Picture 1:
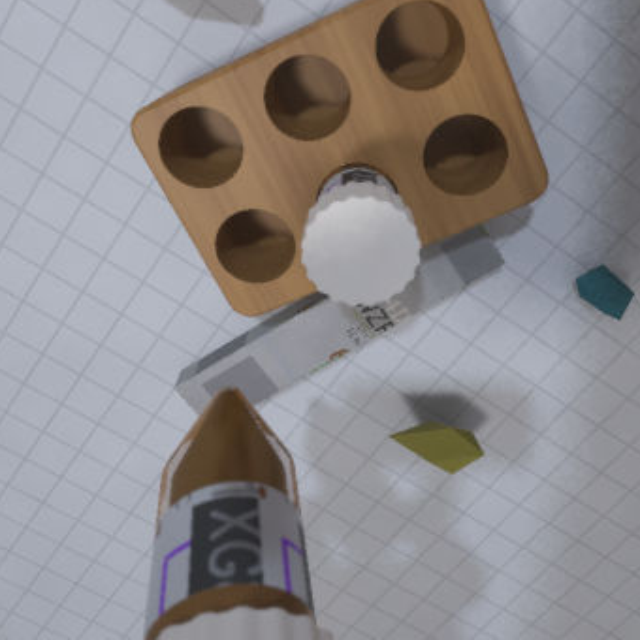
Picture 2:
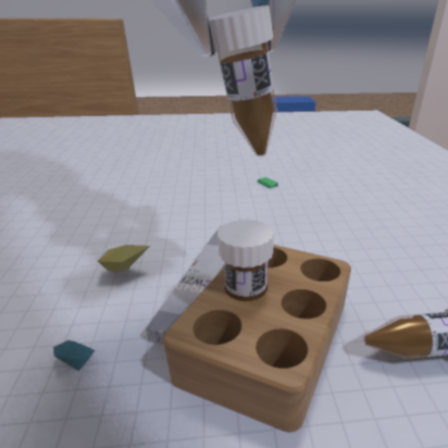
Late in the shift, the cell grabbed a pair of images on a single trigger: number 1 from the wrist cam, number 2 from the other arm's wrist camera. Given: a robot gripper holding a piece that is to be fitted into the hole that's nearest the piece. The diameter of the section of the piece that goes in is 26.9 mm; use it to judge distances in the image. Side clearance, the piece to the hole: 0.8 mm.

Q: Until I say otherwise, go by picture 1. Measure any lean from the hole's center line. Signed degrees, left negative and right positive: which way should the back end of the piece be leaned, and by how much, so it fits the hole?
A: -11°
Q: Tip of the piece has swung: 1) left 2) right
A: 1
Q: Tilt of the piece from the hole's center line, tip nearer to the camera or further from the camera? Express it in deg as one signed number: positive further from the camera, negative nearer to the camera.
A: -1
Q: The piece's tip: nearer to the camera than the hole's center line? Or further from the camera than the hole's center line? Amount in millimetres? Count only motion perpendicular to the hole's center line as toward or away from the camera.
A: 4.1 mm further
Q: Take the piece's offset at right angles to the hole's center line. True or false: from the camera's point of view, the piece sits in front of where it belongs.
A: False
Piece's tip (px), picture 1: (228, 397)
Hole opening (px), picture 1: (255, 246)
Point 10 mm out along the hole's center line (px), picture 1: (251, 258)
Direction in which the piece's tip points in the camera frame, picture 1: [-0.17, -0.38, 0.91]
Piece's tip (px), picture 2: (261, 154)
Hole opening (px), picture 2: (268, 256)
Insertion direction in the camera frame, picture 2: [-0.01, 0.82, 0.57]
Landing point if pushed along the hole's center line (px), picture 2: (260, 255)
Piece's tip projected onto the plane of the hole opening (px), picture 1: (266, 261)
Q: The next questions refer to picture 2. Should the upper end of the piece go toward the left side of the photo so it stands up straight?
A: No
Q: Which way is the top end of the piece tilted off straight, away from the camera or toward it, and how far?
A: Toward the camera, 4 degrees
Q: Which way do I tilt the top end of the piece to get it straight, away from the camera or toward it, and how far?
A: Away from the camera, 4 degrees
